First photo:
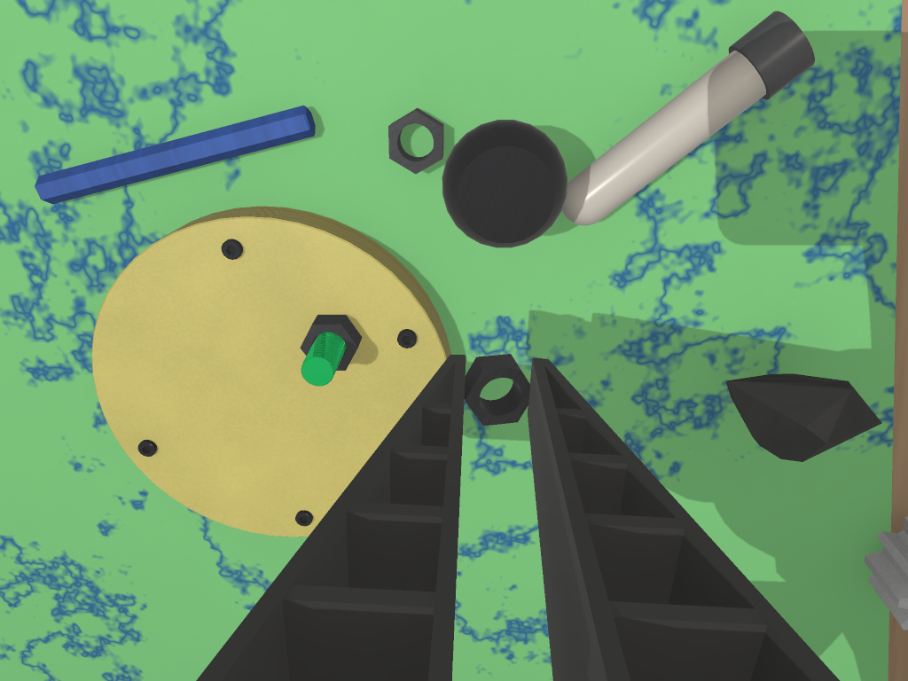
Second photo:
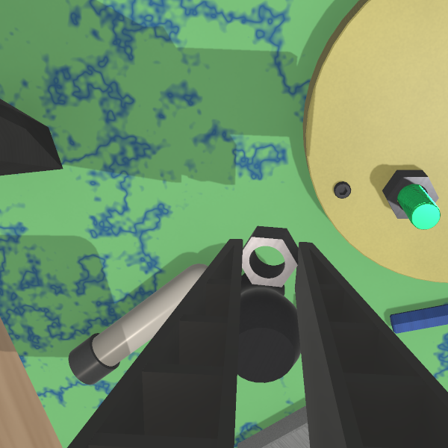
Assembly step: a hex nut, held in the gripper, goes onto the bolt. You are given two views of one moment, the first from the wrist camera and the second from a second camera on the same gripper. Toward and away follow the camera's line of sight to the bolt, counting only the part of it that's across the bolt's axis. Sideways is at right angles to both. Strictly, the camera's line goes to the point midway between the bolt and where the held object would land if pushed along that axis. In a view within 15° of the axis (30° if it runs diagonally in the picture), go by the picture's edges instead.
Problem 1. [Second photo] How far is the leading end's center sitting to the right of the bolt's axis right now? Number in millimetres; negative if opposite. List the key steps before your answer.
Leading end at (271, 249), bolt at (425, 216)
Gap along the axis ≈ 12.1 mm
Pushed straight on, it lands at (270, 229)
Its miss has a component of 149.9 px left
Scale that way ≈ 3.81 px/mm
Offset = 149.9 / 3.81 = 39.3 mm
Answer: -39.3

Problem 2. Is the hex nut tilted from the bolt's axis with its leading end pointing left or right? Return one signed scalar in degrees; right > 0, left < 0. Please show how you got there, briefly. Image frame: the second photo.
Leading end at (271, 249)
10 mm back along its center line: (264, 268)
If it were straight, that would be at (273, 268)
The difference has a component of 8.0 px left
At about 4.21 px/mm, that's 8.0 / 4.21 = 1.9 mm
Its rear end leans asin(1.9 / 10) = 11° that way, so its leading end points right
Answer: 11

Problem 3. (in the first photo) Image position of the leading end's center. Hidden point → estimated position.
(493, 382)

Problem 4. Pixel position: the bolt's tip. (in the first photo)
(317, 372)

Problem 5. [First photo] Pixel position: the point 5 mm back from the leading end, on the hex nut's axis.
(498, 392)

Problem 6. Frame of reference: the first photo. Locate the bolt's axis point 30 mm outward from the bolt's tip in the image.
(282, 441)

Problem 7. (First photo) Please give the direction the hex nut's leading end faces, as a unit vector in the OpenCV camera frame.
[-0.17, -0.39, 0.90]

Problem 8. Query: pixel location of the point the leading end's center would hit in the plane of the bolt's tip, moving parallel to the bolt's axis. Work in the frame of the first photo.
(492, 357)

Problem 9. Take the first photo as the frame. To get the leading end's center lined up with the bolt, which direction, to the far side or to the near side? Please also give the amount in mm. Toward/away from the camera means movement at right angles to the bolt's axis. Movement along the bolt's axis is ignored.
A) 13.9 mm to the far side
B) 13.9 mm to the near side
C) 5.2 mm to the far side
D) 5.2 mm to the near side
A
